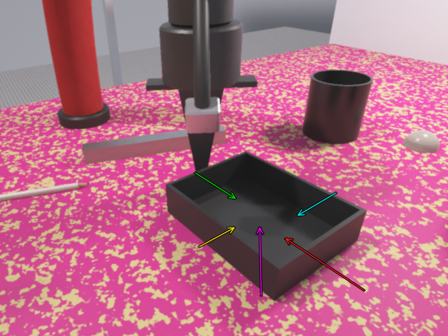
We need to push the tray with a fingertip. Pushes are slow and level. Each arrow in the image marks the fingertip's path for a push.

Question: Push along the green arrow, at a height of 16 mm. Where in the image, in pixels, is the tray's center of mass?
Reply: [256, 216]

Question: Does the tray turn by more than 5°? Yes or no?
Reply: No
